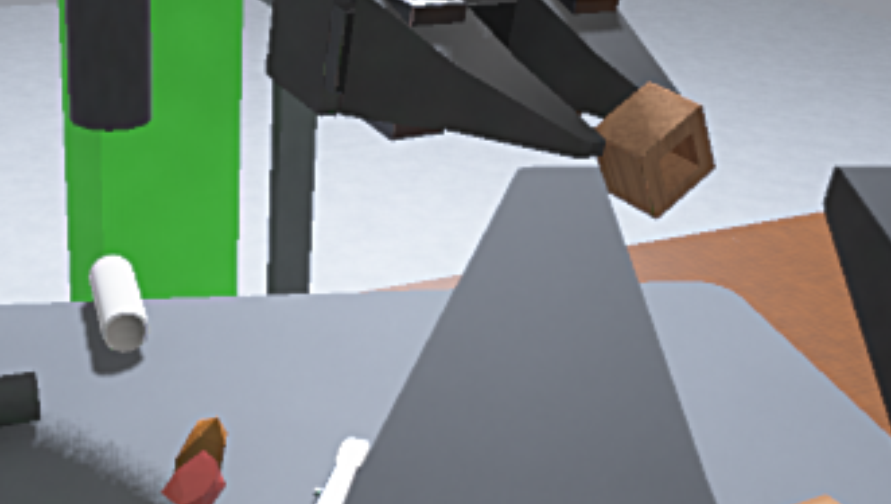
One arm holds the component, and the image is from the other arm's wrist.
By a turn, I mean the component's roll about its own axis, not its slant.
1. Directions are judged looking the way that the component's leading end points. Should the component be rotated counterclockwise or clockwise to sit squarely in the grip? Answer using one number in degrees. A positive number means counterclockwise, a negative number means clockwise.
31.9
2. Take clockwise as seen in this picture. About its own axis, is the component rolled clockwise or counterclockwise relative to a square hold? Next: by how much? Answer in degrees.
Counterclockwise, 31.9 degrees
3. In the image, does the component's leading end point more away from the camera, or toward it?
Toward
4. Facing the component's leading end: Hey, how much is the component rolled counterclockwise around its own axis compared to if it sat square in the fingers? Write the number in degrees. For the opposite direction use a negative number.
31.9
